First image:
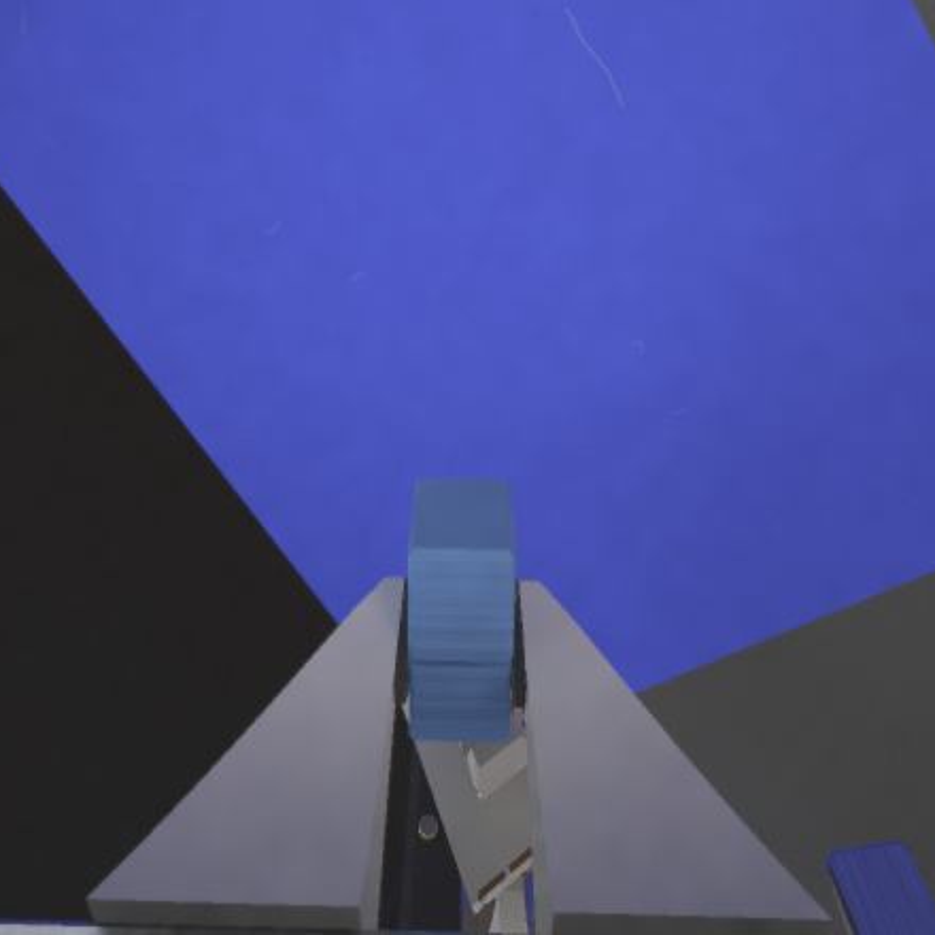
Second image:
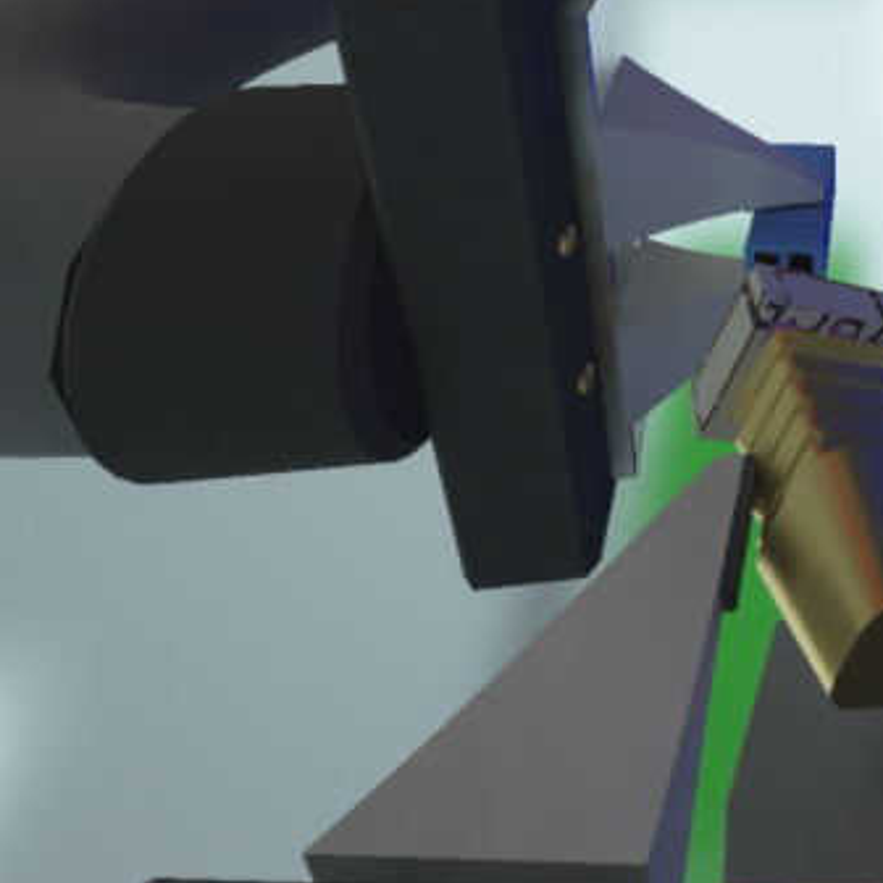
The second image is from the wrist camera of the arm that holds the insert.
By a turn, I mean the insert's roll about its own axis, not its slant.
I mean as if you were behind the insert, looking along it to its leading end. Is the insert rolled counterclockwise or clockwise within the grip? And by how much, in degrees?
clockwise, 27°
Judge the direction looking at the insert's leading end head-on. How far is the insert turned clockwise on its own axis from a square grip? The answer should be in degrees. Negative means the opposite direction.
-27
